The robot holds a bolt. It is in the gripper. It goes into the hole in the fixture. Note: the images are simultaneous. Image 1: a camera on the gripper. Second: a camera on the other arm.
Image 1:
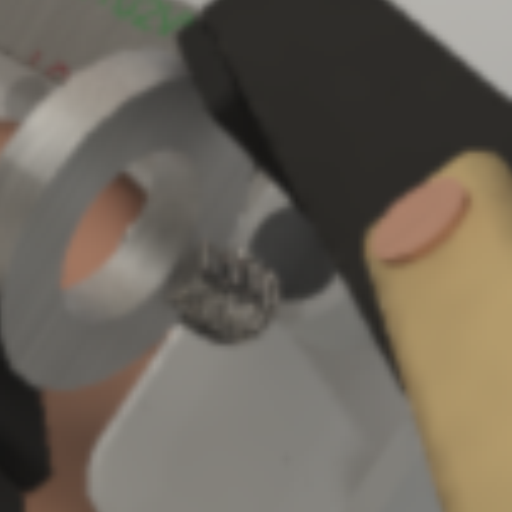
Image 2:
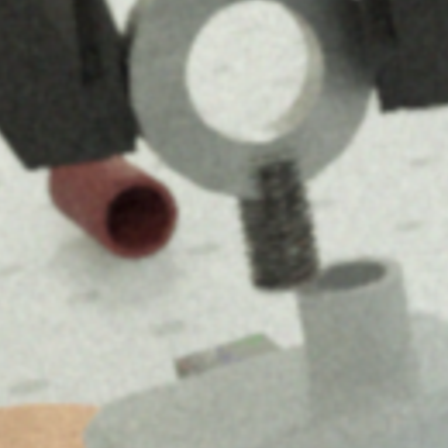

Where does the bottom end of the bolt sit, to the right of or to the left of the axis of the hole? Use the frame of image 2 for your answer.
Left
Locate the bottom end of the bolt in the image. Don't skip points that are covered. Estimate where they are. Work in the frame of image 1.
(236, 302)
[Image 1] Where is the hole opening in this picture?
(295, 252)
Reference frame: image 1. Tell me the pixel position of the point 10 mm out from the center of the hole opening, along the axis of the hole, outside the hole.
(247, 217)
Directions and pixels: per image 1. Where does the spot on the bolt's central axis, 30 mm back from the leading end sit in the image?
(63, 193)
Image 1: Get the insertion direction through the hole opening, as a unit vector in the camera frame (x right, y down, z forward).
[0.54, 0.27, 0.80]
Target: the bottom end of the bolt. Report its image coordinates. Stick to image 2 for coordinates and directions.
(287, 281)
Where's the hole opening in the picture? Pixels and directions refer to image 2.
(347, 276)
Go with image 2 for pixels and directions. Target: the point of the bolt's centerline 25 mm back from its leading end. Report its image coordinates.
(244, 47)
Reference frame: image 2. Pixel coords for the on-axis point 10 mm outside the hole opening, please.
(332, 185)
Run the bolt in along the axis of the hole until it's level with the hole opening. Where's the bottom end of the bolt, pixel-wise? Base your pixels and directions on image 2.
(288, 287)
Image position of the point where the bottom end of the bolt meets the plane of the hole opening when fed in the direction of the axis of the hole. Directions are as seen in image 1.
(239, 304)
